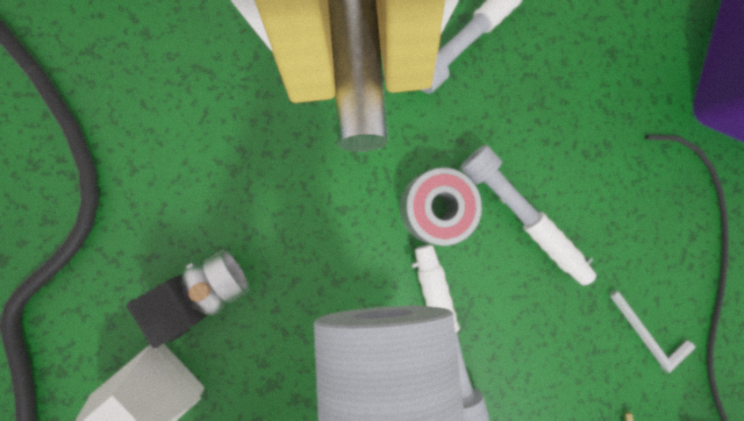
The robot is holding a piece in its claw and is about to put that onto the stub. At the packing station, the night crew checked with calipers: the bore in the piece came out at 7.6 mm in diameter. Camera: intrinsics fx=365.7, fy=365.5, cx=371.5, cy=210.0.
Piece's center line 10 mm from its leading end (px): [389, 399]
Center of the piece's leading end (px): [383, 314]
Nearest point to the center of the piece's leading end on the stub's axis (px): [375, 313]
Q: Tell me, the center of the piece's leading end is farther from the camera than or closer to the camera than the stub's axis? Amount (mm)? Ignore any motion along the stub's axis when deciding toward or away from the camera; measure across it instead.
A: Closer, 1.5 mm
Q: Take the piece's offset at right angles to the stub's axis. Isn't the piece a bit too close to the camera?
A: Yes
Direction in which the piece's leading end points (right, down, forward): [-0.07, -0.98, 0.16]
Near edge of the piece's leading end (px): [384, 324]
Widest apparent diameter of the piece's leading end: 139 px
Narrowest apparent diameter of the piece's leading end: 18 px
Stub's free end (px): [363, 143]
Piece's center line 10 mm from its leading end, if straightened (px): [389, 400]
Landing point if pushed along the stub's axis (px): [369, 139]
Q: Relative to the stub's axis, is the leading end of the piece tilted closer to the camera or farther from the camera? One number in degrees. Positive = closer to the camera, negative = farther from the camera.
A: 0
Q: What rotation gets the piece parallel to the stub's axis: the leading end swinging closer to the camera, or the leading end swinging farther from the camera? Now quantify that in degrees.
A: 0°
